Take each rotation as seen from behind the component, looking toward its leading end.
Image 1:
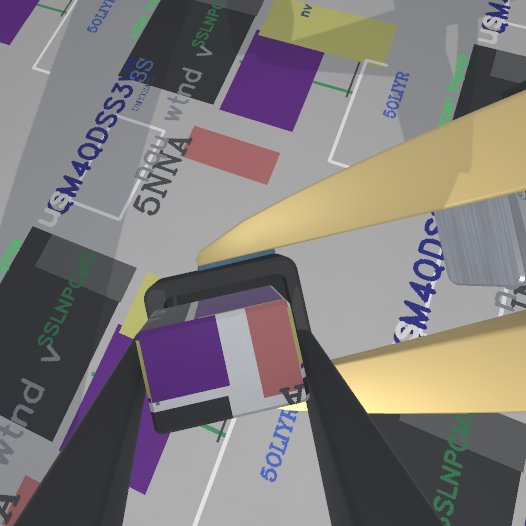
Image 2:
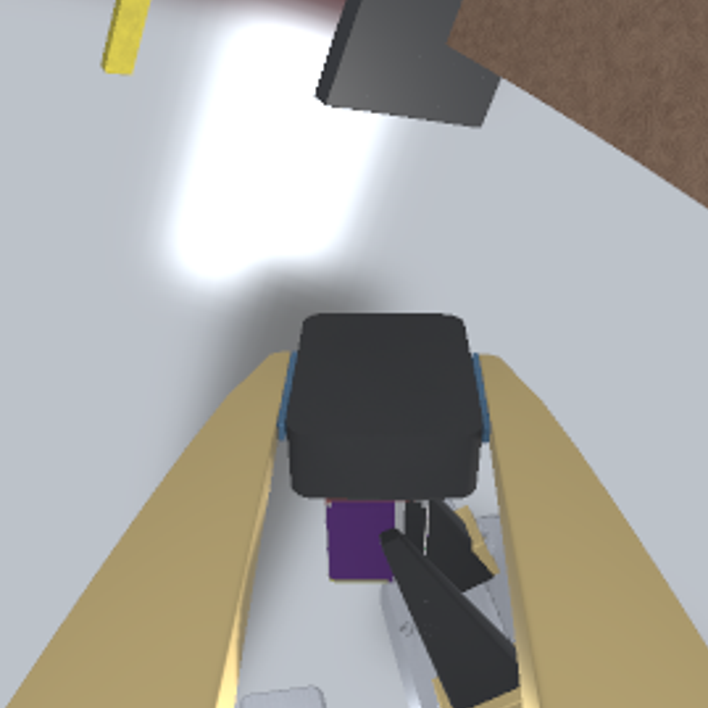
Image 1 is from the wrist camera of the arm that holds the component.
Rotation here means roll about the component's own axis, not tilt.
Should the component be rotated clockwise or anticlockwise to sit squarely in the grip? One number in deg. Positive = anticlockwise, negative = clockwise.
-11
